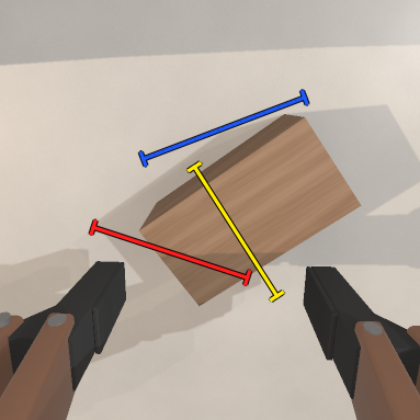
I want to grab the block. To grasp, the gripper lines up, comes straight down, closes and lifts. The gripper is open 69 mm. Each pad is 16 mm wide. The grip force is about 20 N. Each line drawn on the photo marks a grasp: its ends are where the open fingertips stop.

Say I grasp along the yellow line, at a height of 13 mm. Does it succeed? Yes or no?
Yes
